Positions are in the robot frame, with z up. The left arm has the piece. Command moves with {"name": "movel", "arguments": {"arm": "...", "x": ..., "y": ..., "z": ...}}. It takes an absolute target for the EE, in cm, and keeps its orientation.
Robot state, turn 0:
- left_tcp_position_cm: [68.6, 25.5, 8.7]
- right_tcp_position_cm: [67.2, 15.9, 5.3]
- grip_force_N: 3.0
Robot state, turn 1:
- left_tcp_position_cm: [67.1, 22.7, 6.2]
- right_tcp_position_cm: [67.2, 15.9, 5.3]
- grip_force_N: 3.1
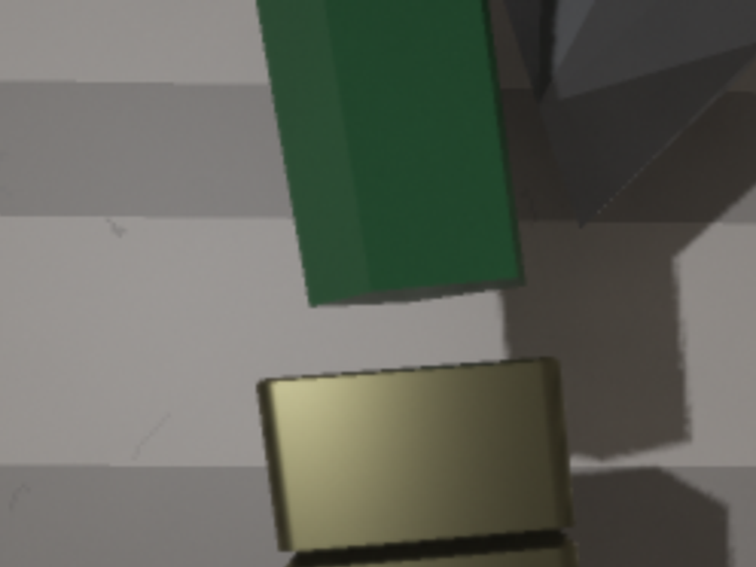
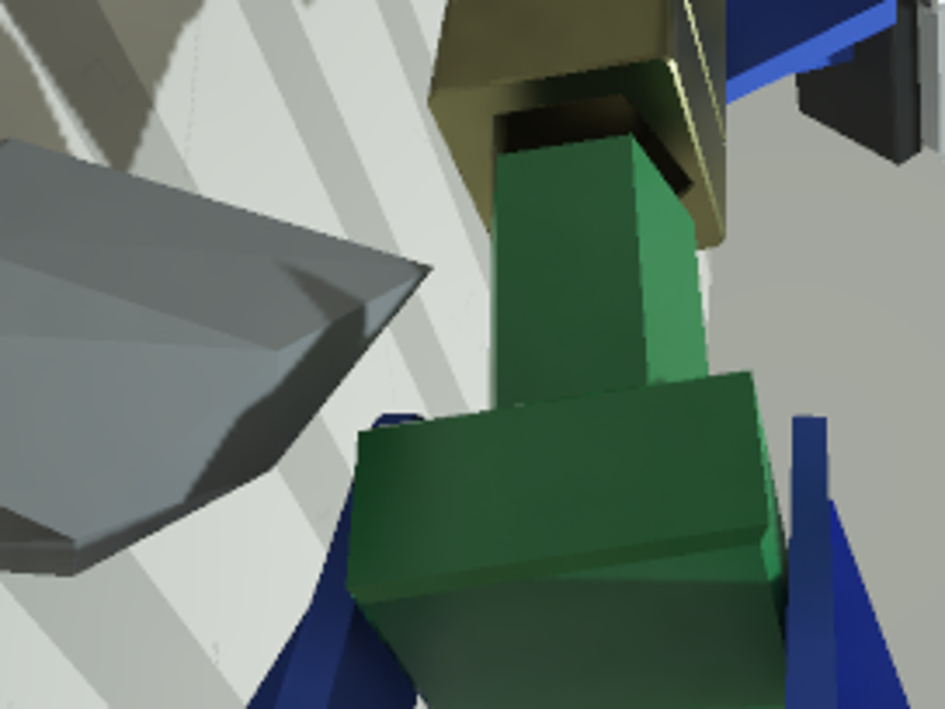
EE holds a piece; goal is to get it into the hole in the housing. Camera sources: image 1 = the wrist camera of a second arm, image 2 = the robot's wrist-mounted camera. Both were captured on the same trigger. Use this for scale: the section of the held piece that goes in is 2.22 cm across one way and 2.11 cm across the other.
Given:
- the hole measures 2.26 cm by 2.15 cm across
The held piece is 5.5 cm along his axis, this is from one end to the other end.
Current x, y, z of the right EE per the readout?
[67.2, 15.9, 5.3]
